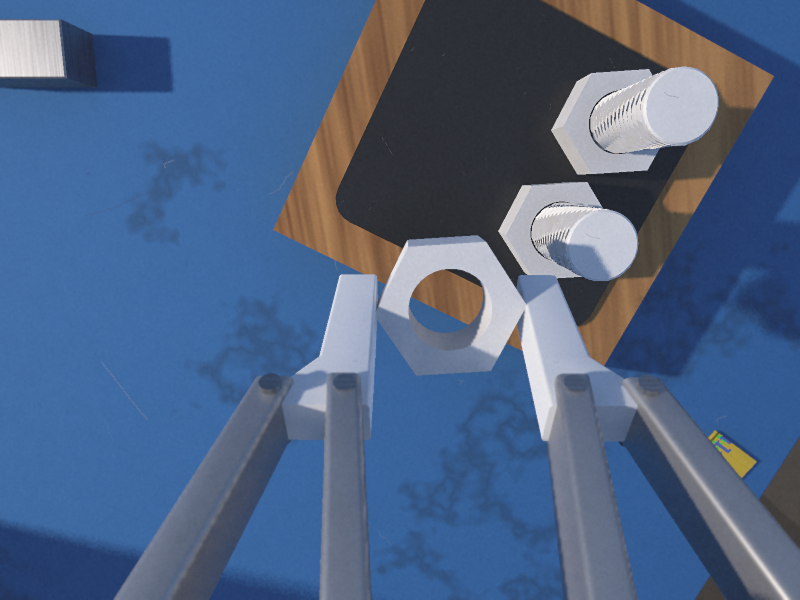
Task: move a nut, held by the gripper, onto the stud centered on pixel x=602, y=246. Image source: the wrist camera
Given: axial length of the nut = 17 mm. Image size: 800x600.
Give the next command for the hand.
Shift the nut 42.0 mm right and 13.6 mm up in the image. Then slide it straight on.
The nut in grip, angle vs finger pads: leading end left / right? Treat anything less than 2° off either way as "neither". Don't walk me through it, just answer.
neither
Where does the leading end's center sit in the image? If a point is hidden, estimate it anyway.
[445, 296]
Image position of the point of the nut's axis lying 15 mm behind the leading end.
[449, 308]
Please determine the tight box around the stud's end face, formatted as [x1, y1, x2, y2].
[569, 212, 636, 279]
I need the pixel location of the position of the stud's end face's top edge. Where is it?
[605, 211]
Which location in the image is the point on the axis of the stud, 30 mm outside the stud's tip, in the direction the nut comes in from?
[648, 261]
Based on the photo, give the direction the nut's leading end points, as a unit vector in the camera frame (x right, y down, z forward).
[0.01, -0.20, 0.98]
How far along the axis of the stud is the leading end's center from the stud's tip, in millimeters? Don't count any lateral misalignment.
1.3 mm
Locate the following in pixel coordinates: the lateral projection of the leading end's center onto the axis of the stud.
[604, 246]
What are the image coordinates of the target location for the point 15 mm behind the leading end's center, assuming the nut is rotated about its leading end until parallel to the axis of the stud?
[449, 308]
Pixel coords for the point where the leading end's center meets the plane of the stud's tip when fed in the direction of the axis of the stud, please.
[445, 295]
